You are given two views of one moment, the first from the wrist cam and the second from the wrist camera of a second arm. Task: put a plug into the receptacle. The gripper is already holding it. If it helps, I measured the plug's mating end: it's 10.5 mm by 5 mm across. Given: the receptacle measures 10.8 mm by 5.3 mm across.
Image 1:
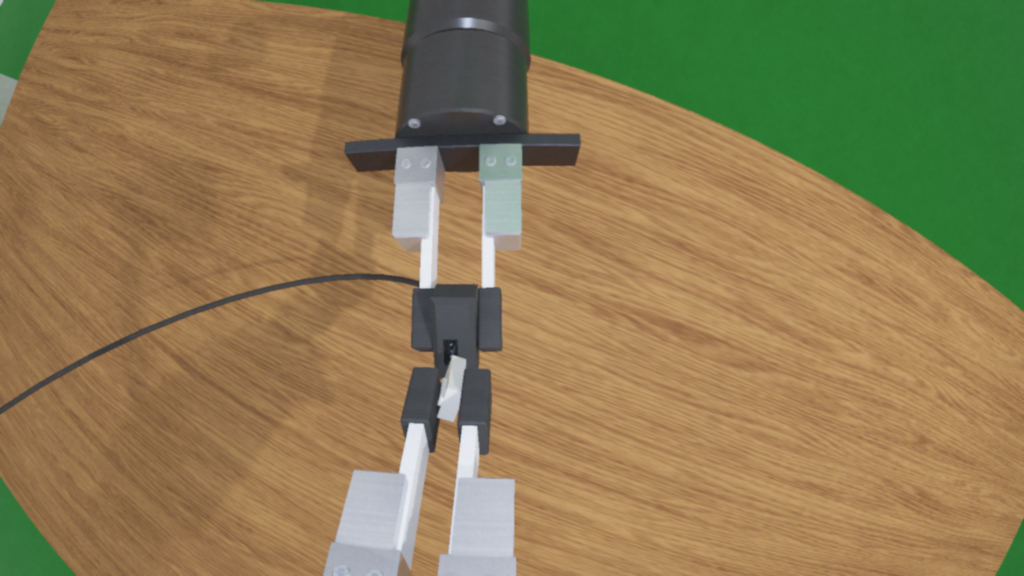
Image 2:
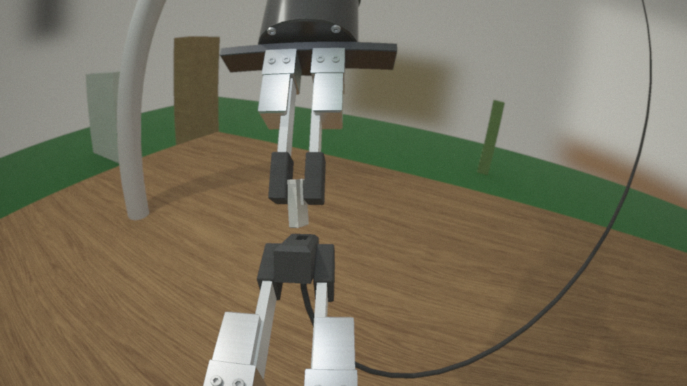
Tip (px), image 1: (455, 369)
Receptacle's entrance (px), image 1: (450, 352)
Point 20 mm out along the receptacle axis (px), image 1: (442, 381)
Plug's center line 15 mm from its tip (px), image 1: (452, 391)
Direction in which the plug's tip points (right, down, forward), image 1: [-0.04, -0.35, 0.94]
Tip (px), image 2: (299, 226)
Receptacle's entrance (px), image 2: (302, 237)
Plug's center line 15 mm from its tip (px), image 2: (297, 195)
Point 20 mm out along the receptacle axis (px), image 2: (302, 196)
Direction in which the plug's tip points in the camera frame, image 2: [0.04, 1.00, 0.04]
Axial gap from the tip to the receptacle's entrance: 4.9 mm
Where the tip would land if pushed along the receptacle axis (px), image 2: (299, 236)
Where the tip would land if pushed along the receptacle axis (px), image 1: (456, 362)
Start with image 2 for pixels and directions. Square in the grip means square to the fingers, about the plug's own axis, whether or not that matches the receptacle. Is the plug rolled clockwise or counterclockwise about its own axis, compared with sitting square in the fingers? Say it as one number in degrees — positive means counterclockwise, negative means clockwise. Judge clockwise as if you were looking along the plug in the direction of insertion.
-20
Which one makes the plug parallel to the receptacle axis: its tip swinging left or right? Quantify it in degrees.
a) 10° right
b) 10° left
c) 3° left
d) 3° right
c
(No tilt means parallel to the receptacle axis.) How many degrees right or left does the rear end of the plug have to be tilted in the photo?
3° right.
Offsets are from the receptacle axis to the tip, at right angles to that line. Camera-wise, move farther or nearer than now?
Nearer
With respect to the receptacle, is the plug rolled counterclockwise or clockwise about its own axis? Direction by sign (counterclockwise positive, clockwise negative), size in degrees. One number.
-20
